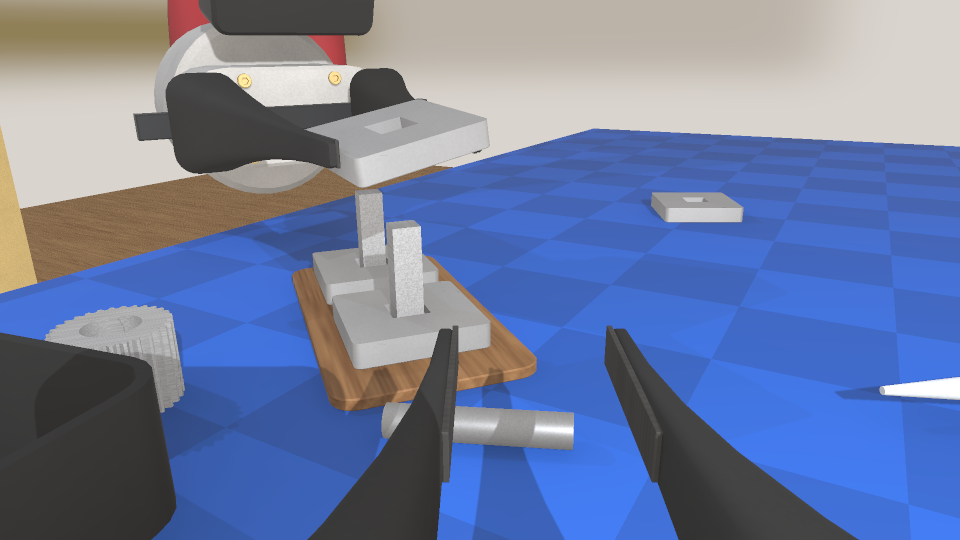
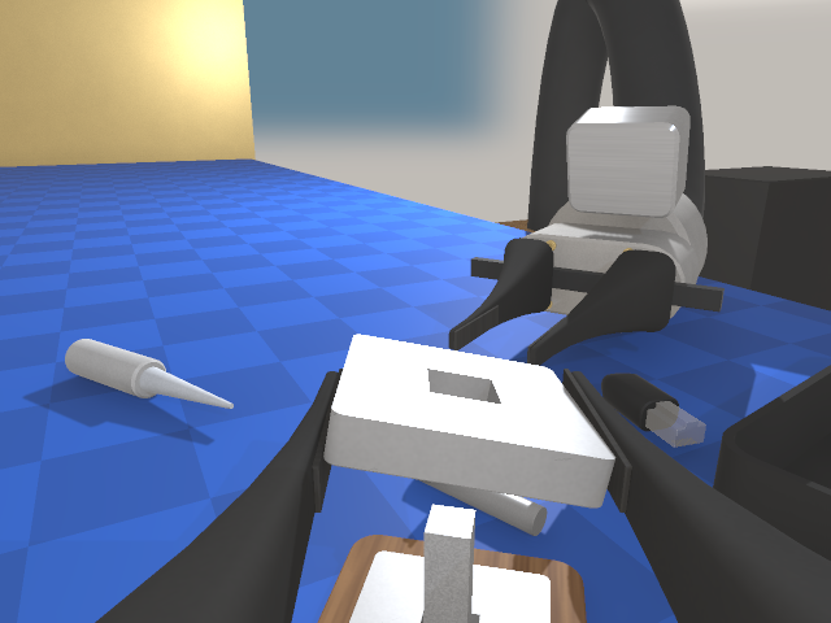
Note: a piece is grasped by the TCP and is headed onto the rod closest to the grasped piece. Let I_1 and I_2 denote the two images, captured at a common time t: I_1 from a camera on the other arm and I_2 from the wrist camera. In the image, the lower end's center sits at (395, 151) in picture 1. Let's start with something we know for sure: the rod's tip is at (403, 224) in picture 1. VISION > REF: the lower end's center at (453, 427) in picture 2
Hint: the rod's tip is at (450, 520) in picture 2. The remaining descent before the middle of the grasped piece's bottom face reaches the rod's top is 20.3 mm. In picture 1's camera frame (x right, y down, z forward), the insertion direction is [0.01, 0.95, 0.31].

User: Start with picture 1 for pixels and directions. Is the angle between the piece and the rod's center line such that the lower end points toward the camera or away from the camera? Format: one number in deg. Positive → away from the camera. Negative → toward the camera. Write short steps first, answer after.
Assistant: If it were straight, the piece would be seen about 82° from end-on
It's seen about 73° from end-on
Its upper end leans 82 - 73 = 9° toward the camera, so its lower end points away from the camera
=> 9

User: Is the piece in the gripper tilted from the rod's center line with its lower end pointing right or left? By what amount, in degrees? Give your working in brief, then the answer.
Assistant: Lower end at (395, 151)
10 mm back along its center line: (389, 116)
If it were straight, that would be at (394, 114)
The difference has a component of 4.8 px left
At about 3.72 px/mm, that's 4.8 / 3.72 = 1.3 mm
Its upper end leans asin(1.3 / 10) = 7° that way, so its lower end points right
=> right, 7°

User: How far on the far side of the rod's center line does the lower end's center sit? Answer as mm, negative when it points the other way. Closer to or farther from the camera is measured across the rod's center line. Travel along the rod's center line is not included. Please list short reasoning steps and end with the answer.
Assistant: Picture 1: lower end at (395, 151), rod at (403, 224)
Picture 2: lower end at (453, 427), rod at (450, 520)
Let g be the gap along the axis, d the offset away from picture 1's camera, and s the offset to the right in picture 1
s ≈ -1.0 mm
In picture 1 it looks 20.2 mm out along the axis: 0.97 g + 0.25 d = 20.2
In picture 2 it looks 14.6 mm out along the axis: 0.79 g - 0.57 d + 0.22 s = 14.6
Solving: g = 20.3 mm, d = 2.1 mm
=> 2.1

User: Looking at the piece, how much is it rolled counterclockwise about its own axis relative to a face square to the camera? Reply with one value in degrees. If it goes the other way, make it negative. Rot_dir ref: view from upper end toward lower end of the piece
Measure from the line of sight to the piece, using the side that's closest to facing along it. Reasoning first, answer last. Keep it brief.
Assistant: Across its lower end, its midline runs from (330, 171) to (455, 133)
Square to the camera, that would run from (325, 163) to (464, 140)
So it's rolled about 24° counterclockwise
=> 24

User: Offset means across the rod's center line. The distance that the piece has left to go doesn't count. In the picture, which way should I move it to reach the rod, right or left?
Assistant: right

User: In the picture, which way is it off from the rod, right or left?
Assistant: left

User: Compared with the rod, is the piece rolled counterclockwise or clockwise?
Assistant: counterclockwise

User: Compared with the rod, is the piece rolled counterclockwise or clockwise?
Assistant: counterclockwise
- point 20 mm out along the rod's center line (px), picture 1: (399, 153)
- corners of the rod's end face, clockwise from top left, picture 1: (385, 222), (413, 219), (420, 226), (392, 229)
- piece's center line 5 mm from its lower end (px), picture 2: (459, 399)
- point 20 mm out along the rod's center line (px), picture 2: (452, 421)
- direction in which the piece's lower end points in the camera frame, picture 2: [-0.18, 0.96, 0.23]
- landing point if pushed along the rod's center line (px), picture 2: (450, 530)
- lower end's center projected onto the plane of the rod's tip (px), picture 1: (399, 222)
